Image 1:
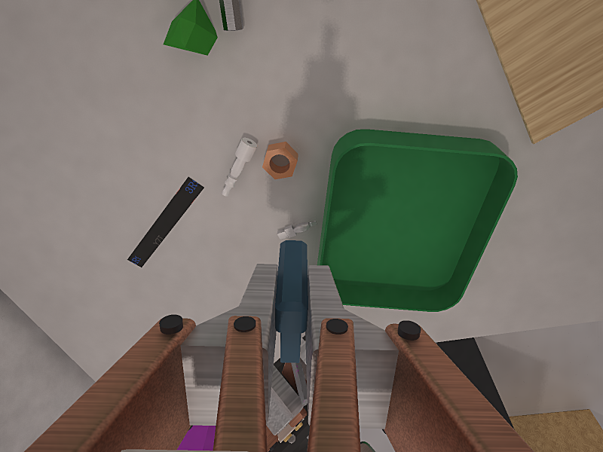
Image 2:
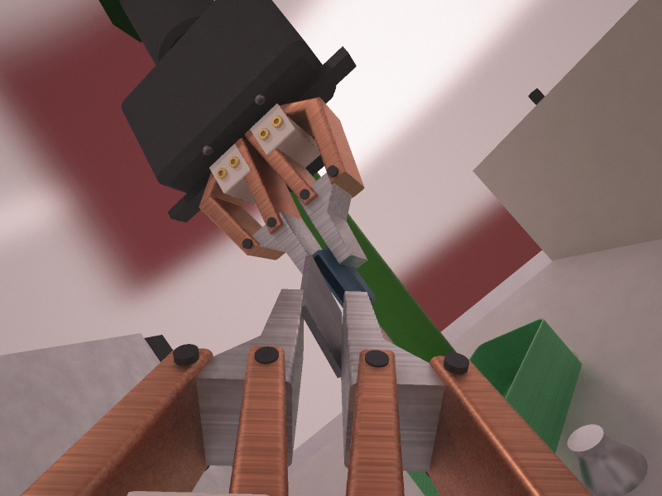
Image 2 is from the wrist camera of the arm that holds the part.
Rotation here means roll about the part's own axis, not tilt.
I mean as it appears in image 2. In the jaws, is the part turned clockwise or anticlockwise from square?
Anticlockwise
